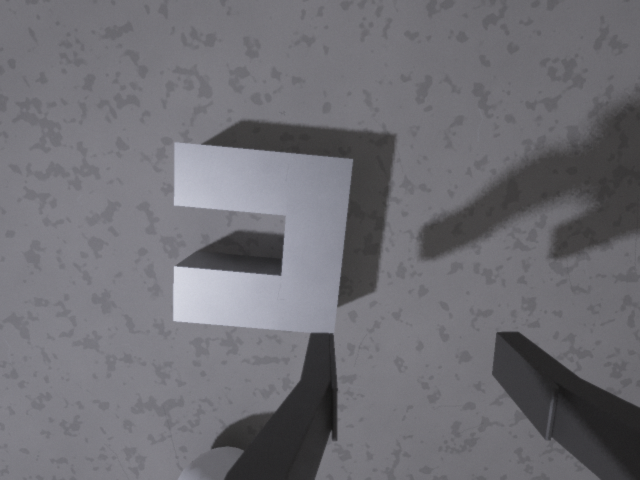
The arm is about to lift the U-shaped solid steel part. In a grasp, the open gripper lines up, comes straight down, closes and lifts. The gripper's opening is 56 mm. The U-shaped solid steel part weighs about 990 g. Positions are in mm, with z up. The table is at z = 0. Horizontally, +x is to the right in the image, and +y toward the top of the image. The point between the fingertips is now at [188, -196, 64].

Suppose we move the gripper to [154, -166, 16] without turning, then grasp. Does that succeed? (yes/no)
yes
